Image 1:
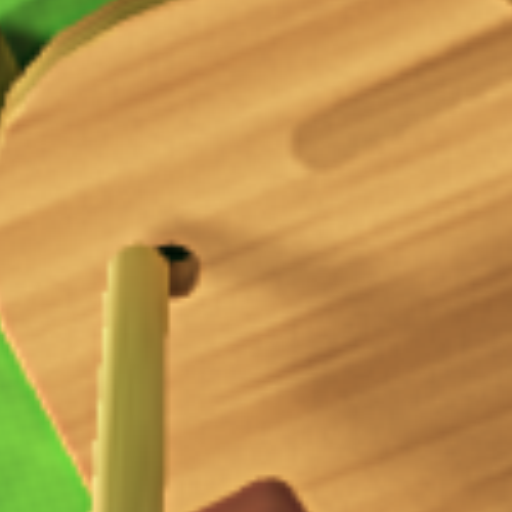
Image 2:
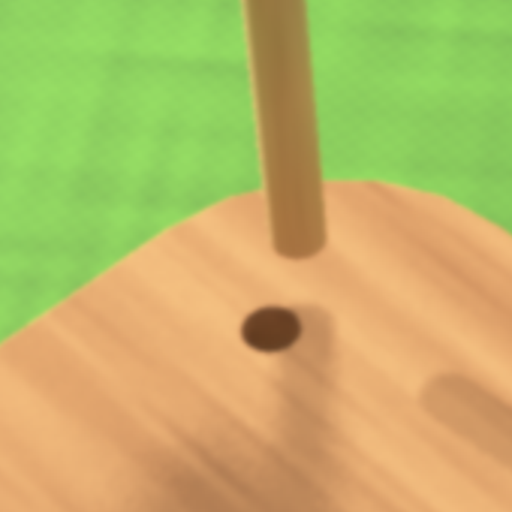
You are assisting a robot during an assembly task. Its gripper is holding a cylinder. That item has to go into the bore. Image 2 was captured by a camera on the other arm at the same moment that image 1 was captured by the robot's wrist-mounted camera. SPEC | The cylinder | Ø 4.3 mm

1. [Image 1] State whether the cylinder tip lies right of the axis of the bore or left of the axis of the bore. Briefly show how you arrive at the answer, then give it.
Tip at x=138, y=271, bore at x=170, y=272
Gap along the axis ≈ 6.5 mm
Pushed straight in, it lands at x=139, y=230
Its miss has a component of 32.2 px left
Scale that way ≈ 13.68 px/mm
Offset = 32.2 / 13.68 = 2.4 mm
=> left
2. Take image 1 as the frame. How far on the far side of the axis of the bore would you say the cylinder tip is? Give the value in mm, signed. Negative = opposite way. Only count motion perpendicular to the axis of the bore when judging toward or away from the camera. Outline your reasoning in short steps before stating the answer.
Image 1: tip at x=138, y=271, bore at x=170, y=272
Image 2: tip at x=298, y=238, bore at x=271, y=329
Let g be the gap along the axis, d the offset away from image 1's camera, and s the offset to the right in image 1
s ≈ -2.4 mm
In image 1 it looks 0.0 mm out along the axis: 0.46 g + 0.89 d + 0.01 s = 0.0
In image 2 it looks 6.4 mm out along the axis: 0.64 g - 0.13 d - 0.76 s = 6.4
Solving: g = 6.5 mm, d = -3.3 mm
=> -3.3
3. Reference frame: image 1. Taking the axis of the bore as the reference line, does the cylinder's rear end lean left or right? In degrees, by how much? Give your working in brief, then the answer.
Tip at x=138, y=271
20 mm back along its center line: x=132, y=415
If it were straight, that would be at x=135, y=420
The difference has a component of 3.1 px left
At about 15.97 px/mm, that's 3.1 / 15.97 = 0.2 mm
Its rear end leans asin(0.2 / 20) = 1° that way, so its tip points right
=> 1° left
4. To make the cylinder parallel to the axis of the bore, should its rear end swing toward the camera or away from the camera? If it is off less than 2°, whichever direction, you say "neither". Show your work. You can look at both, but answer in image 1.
Tip at x=138, y=271
20 mm back along its center line: x=132, y=415
If it were straight, that would be at x=135, y=420
The difference has a component of 5.2 px toward the camera
At about 14.04 px/mm, that's 5.2 / 14.04 = 0.4 mm
Its rear end leans asin(0.4 / 20) = 1° that way, so its tip points away from the camera
=> neither
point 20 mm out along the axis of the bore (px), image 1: x=171, y=414
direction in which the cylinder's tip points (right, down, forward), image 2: [-0.03, 0.65, 0.76]
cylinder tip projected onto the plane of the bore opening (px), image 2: x=305, y=294
